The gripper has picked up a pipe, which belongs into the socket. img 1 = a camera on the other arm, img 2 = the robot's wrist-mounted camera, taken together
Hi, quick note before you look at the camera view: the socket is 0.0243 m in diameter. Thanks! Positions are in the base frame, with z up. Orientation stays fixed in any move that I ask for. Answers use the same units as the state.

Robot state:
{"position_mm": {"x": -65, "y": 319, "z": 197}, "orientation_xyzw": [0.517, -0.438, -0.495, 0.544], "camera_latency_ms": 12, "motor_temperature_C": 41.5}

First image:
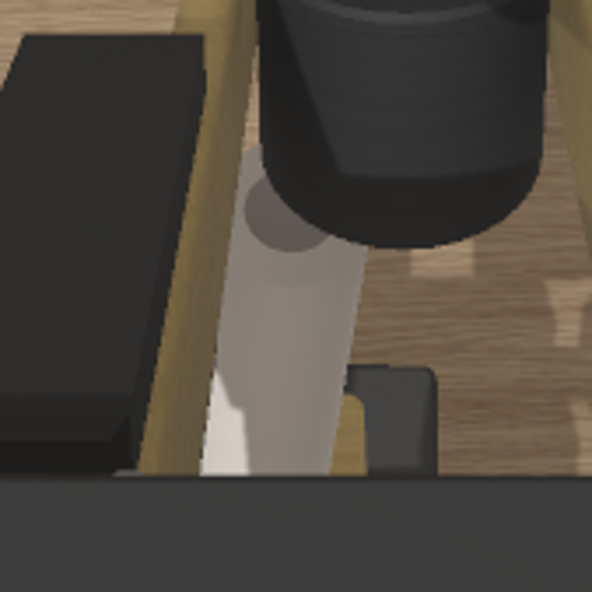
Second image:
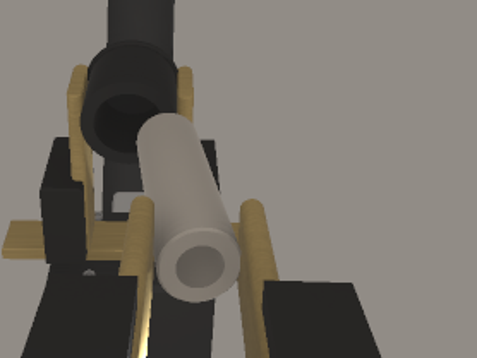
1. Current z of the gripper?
197 mm
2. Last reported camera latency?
12 ms
